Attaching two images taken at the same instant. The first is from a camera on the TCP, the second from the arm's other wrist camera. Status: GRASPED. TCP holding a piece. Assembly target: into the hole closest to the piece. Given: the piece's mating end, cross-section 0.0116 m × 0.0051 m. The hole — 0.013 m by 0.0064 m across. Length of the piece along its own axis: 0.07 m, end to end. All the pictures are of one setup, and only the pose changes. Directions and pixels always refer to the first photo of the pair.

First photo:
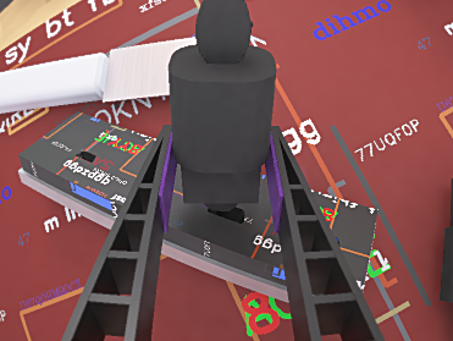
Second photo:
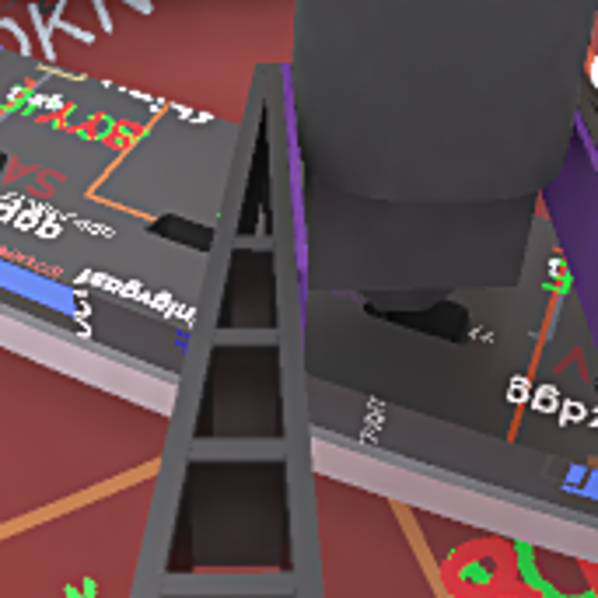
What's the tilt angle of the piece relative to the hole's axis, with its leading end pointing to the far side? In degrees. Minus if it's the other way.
-1
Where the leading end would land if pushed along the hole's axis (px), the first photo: [220, 209]

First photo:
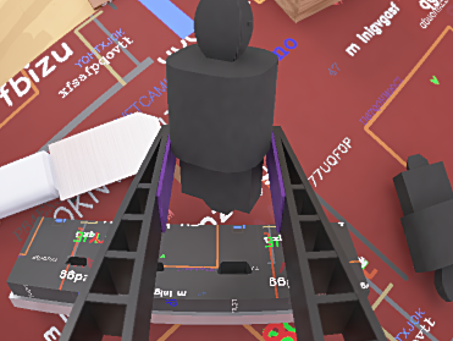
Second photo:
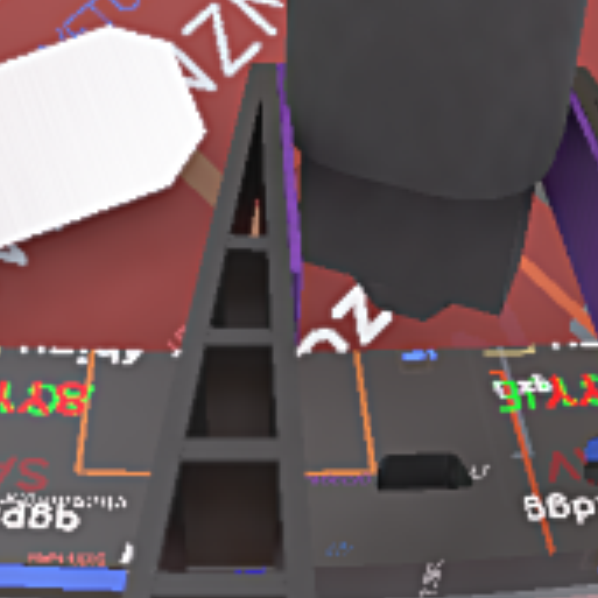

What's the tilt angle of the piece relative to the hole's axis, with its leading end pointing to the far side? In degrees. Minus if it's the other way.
0
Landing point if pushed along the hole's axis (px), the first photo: [221, 263]

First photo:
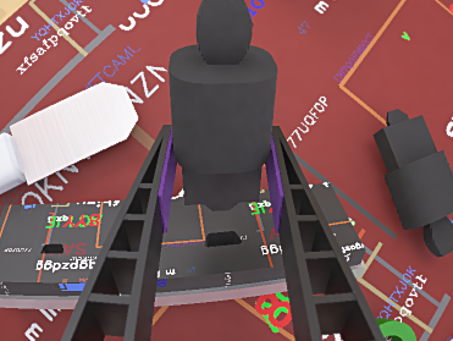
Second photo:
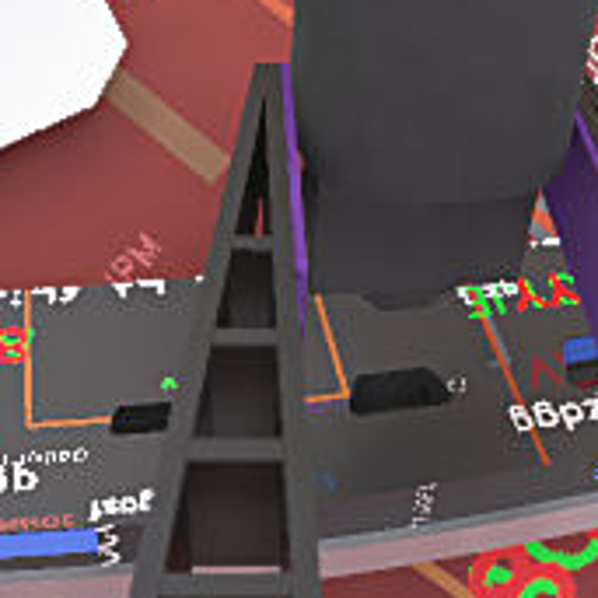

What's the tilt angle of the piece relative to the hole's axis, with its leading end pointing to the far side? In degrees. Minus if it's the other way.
0
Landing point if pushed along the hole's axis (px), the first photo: [220, 231]

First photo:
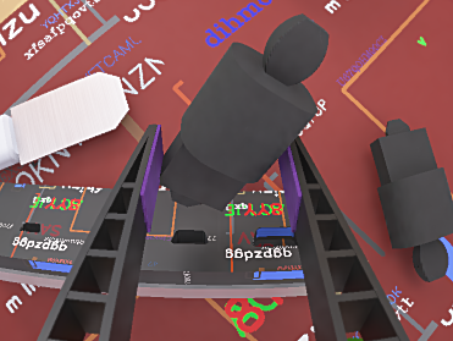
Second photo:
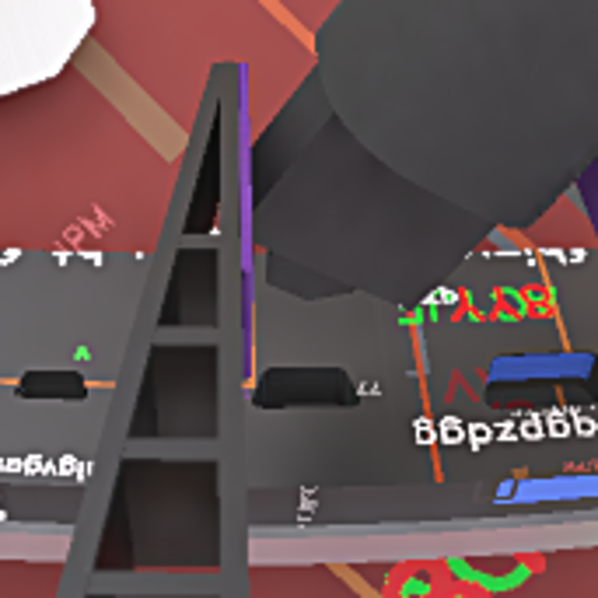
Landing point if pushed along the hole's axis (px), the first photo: [182, 230]

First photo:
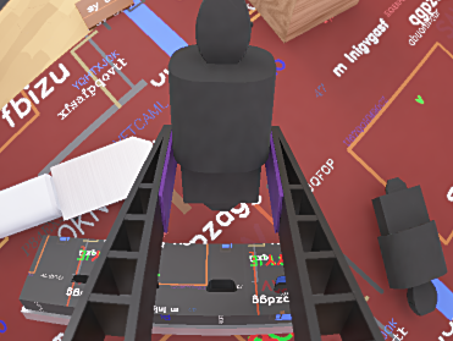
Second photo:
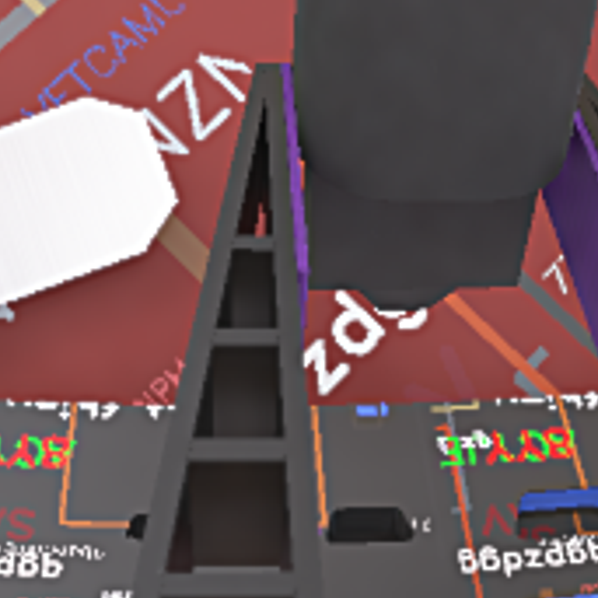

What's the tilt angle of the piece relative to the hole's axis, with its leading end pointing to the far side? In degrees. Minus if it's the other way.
0
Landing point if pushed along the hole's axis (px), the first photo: [221, 285]
